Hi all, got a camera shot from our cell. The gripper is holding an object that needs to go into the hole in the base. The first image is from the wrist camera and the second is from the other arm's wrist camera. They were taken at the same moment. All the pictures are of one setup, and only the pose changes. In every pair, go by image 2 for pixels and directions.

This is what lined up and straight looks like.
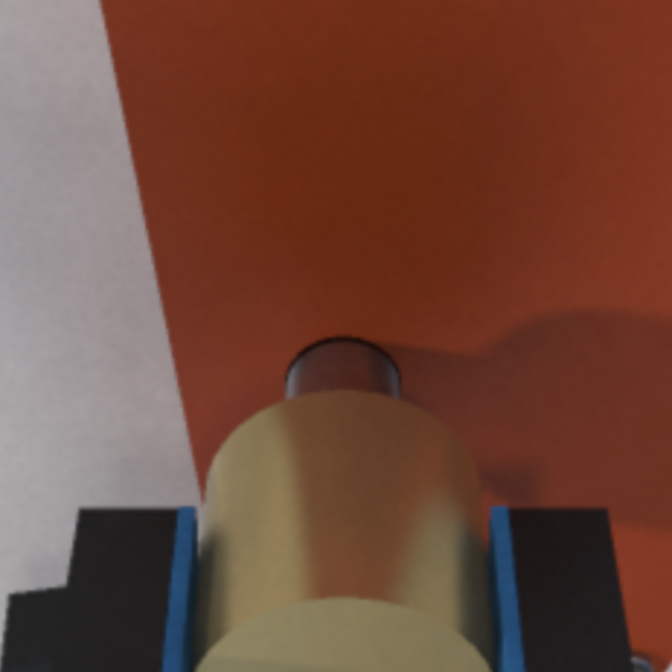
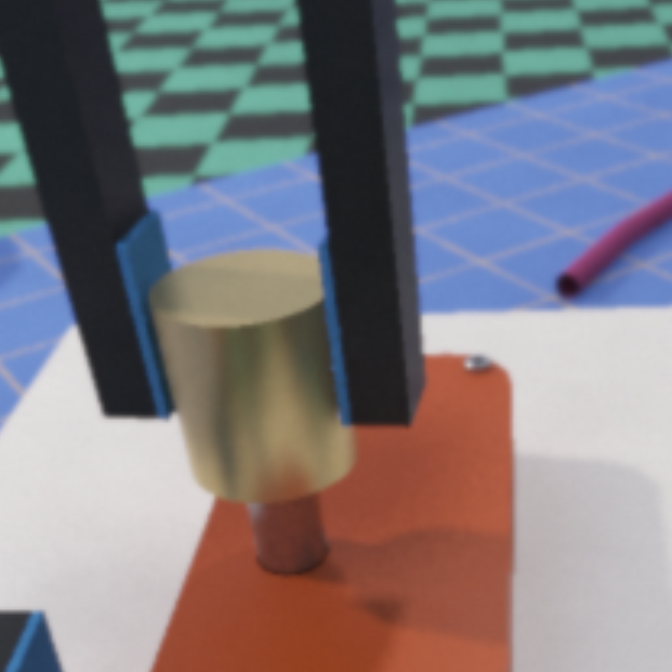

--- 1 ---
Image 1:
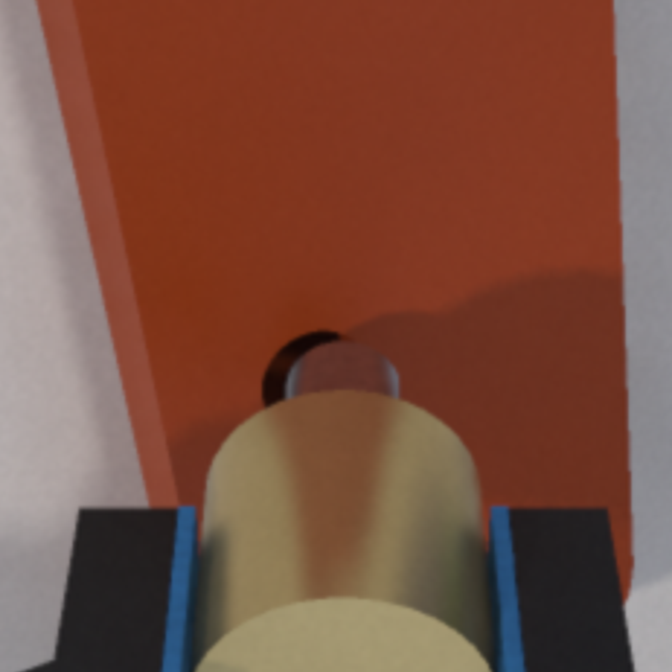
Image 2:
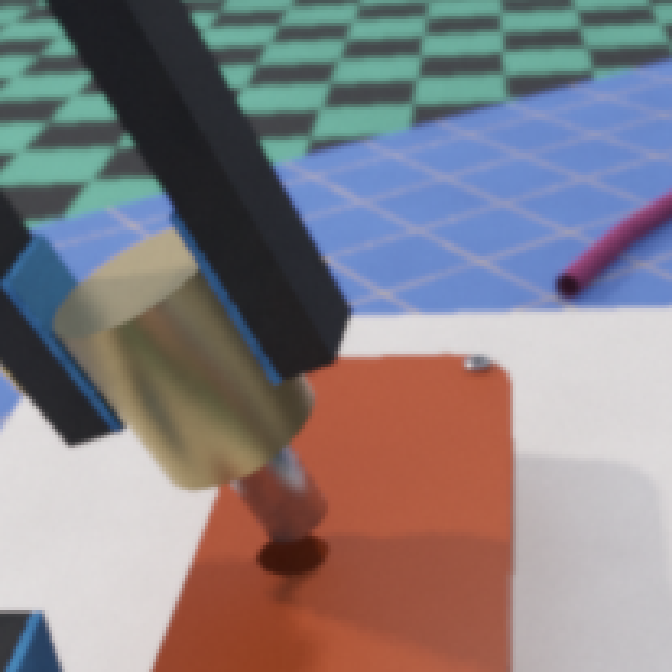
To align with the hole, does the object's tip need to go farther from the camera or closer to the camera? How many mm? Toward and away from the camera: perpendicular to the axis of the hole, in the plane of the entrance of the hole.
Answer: closer, 1.3 mm

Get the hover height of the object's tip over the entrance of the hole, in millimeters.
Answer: 4.2 mm

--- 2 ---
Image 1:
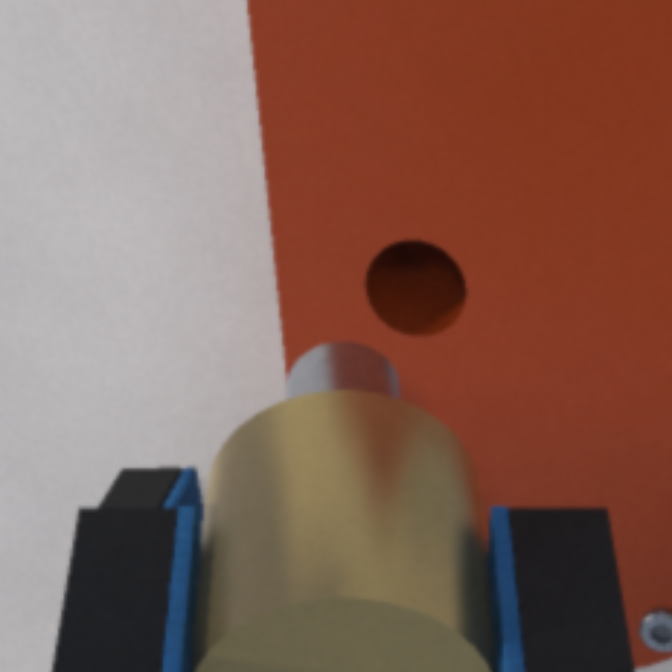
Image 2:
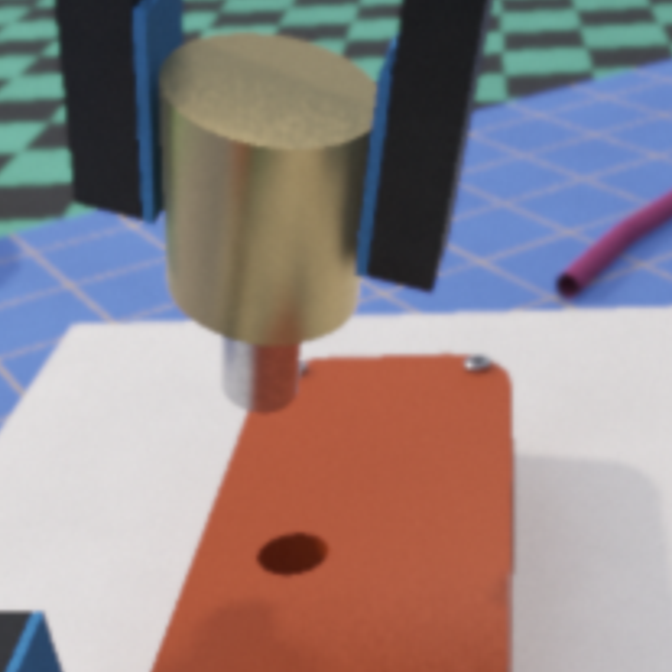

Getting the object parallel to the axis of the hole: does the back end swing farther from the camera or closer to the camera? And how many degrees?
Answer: farther, 14.6 degrees

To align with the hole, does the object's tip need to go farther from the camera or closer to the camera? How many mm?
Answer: closer, 1.4 mm

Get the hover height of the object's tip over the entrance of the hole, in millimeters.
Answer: 22.9 mm
